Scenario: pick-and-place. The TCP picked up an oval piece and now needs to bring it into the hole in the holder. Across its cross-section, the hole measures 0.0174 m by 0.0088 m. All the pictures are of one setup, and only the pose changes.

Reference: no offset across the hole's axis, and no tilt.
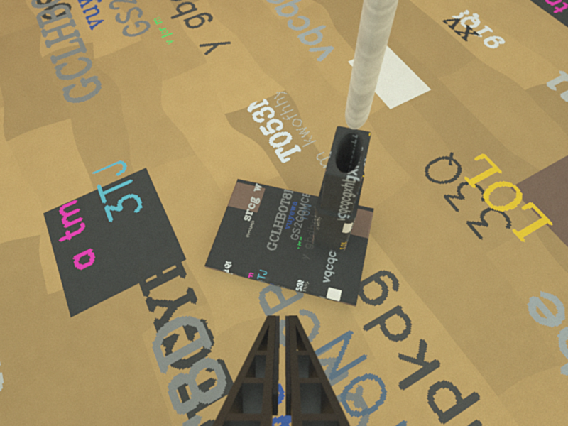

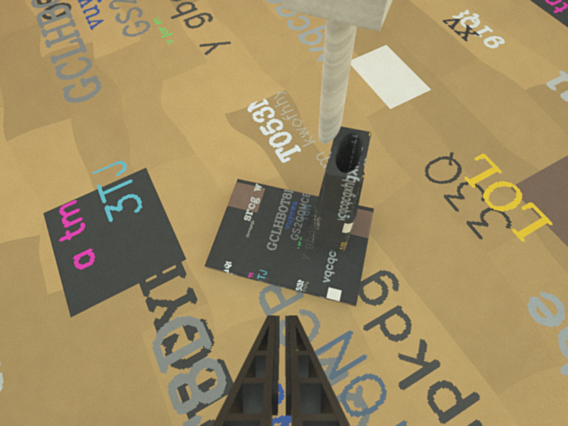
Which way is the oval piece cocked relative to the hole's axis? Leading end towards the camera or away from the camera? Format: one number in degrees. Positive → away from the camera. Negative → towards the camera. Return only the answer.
3
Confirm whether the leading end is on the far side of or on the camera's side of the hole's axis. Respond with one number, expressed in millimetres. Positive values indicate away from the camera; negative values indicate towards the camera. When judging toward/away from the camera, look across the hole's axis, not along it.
8
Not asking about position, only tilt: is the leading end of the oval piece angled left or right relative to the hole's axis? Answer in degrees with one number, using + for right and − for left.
0
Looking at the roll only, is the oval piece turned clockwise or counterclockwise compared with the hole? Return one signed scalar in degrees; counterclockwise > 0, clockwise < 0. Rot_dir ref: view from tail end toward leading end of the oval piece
-7
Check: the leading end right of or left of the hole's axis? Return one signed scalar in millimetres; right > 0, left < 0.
-8
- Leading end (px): (330,126)
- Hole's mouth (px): (348,151)

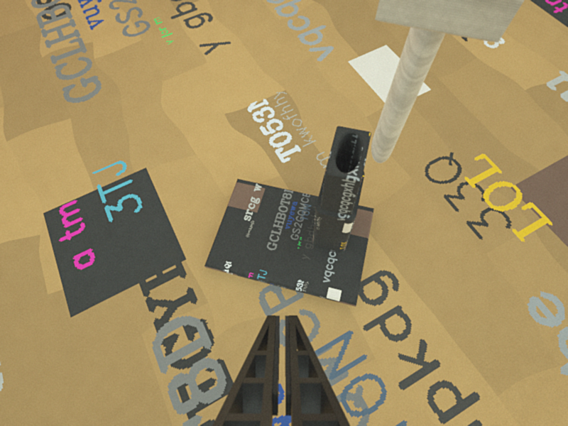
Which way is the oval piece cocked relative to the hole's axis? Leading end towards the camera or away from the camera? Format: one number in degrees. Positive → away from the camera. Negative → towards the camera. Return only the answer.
2
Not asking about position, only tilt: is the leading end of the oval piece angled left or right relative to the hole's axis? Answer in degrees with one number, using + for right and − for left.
-1
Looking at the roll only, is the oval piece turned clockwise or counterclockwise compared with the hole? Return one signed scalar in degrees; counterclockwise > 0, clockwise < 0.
-2
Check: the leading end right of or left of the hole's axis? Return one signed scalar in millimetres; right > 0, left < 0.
10
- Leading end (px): (383,142)
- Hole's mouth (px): (348,151)

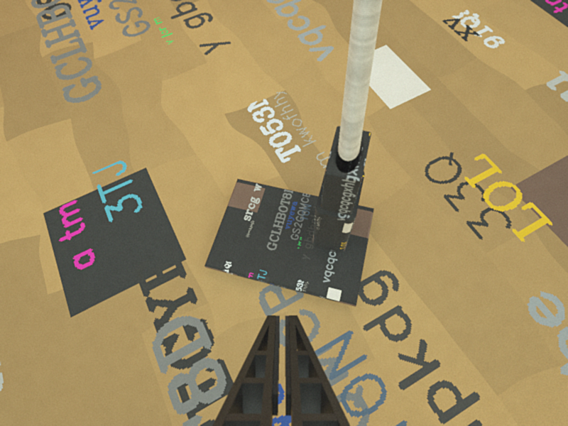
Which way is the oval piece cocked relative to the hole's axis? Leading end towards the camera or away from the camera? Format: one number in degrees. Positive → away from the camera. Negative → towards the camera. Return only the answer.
-21
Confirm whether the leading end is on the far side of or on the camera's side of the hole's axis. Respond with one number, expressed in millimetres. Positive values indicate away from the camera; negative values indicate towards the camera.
-2
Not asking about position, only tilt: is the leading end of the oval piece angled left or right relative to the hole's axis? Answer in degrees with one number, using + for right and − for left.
4
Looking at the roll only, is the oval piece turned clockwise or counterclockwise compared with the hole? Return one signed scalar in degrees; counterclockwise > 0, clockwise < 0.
4
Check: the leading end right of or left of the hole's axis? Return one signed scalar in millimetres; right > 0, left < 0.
0
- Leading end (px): (349,147)
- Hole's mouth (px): (348,151)

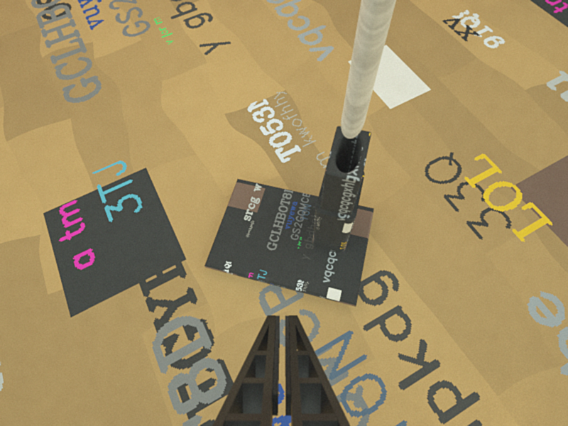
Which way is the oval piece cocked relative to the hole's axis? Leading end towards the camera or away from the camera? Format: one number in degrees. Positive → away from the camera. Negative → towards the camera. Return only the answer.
0
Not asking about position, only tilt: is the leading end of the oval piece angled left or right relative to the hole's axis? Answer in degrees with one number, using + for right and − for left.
0
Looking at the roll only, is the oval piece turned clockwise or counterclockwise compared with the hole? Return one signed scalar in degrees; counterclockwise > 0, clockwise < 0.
0
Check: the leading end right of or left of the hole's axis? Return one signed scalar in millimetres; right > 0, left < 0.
-1
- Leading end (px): (353,118)
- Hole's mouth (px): (348,151)

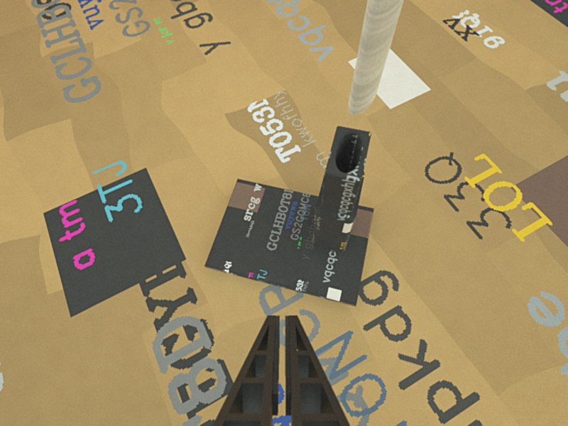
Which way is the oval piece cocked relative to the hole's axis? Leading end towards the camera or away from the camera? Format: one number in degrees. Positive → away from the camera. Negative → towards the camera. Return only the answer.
4
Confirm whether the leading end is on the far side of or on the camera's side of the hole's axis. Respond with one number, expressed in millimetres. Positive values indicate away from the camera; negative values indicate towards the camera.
11
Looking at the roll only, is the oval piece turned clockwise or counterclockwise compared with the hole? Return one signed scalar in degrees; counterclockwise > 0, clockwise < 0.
-17
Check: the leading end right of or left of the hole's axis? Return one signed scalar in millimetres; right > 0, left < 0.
1
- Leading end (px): (363,96)
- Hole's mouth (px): (348,151)

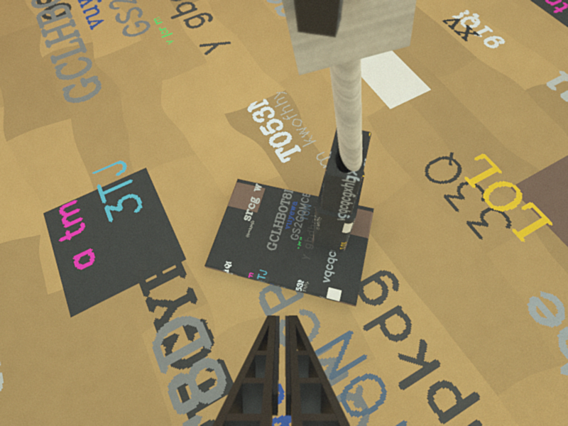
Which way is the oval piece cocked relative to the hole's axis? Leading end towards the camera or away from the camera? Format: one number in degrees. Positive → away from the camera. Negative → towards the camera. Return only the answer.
6
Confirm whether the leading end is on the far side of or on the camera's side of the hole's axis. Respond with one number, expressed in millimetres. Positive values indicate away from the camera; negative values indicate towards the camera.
-2
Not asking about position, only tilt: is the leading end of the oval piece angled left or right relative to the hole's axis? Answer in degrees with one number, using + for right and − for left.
8
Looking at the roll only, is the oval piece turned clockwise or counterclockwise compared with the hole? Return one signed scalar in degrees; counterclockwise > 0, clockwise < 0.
23
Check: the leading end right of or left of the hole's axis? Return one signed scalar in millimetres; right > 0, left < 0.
0
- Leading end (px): (350,151)
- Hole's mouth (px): (348,151)

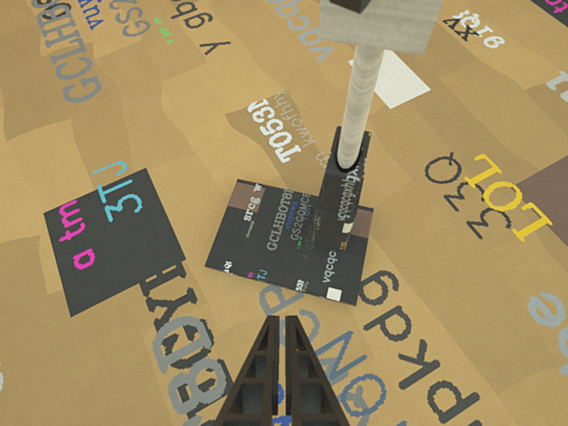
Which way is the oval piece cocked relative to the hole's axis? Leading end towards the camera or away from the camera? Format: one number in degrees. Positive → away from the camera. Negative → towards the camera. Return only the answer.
0
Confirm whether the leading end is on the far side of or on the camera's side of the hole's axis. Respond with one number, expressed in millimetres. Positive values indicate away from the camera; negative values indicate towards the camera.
1
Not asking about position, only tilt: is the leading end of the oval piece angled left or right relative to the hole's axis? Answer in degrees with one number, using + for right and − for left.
0
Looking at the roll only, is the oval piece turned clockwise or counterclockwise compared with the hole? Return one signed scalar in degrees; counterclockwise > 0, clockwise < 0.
0
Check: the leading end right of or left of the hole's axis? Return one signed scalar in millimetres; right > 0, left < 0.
0
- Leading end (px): (348,149)
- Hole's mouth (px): (348,151)
